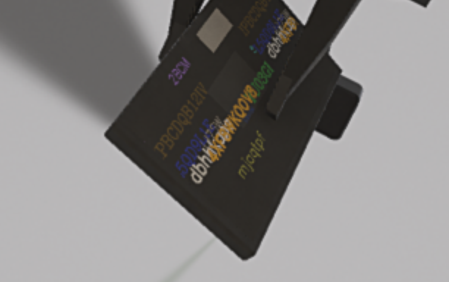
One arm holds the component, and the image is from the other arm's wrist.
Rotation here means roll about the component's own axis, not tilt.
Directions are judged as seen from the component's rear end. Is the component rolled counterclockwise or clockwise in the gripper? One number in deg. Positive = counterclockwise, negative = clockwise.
25
